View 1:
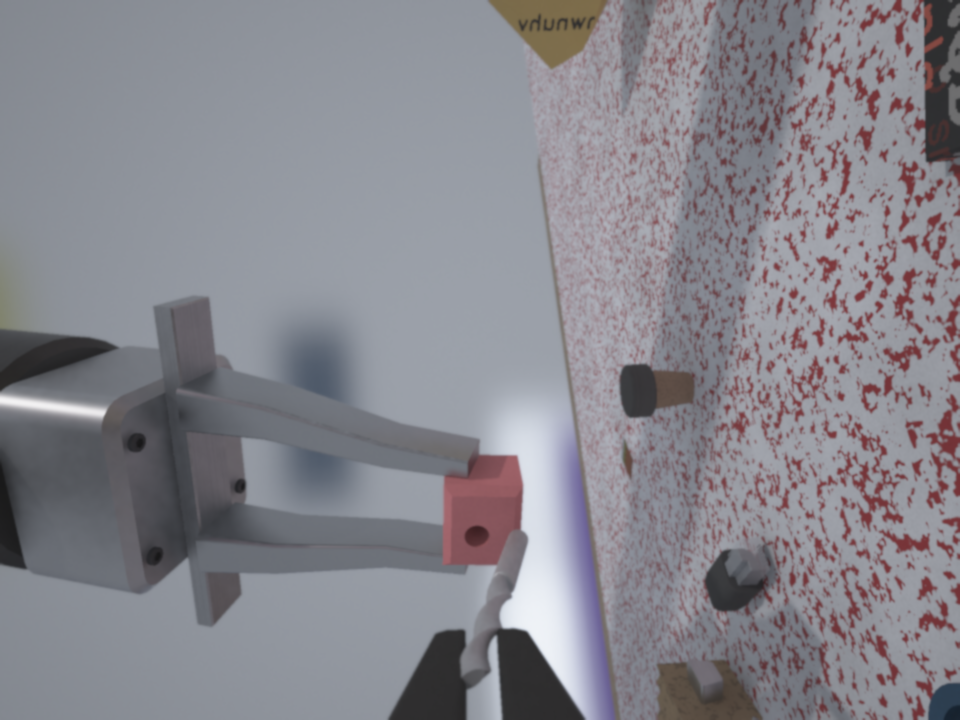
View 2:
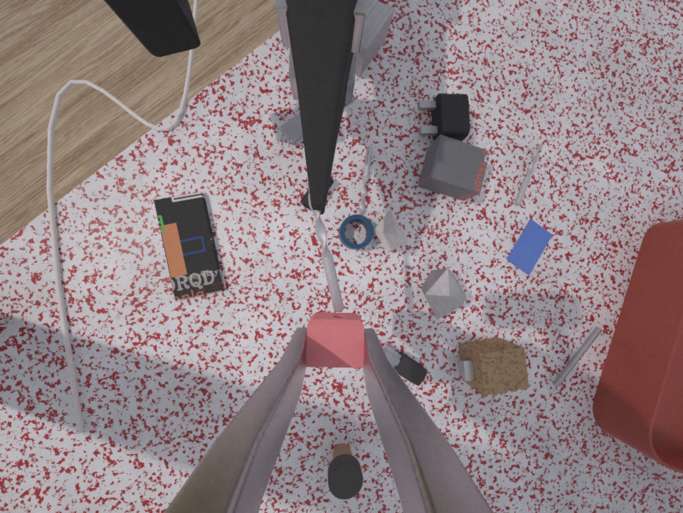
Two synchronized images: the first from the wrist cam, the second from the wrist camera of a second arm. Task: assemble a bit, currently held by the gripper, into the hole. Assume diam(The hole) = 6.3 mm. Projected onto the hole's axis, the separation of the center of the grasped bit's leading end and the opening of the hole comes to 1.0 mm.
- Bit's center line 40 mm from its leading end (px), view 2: (320, 228)

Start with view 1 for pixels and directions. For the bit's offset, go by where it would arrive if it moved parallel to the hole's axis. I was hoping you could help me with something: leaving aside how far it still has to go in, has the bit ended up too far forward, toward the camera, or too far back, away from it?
back

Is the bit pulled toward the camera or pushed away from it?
pushed
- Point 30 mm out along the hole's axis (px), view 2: (341, 248)
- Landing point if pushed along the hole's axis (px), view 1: (518, 536)
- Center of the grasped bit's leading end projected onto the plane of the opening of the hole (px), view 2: (339, 312)
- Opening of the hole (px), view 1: (477, 536)

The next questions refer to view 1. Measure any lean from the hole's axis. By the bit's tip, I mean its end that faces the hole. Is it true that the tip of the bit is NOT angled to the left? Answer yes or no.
yes
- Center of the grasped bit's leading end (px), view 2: (339, 310)
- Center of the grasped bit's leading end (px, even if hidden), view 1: (518, 538)

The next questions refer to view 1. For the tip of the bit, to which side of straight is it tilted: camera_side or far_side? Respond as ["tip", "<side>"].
["tip", "far_side"]

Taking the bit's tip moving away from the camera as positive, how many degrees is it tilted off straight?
15.4°
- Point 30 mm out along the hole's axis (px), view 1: (480, 622)
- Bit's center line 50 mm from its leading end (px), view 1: (483, 642)
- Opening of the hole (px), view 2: (339, 316)
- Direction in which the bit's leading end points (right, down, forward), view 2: [0.21, 0.96, 0.20]

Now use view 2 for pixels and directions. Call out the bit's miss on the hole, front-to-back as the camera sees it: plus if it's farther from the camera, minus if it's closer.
+10.4 mm

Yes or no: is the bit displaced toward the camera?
No
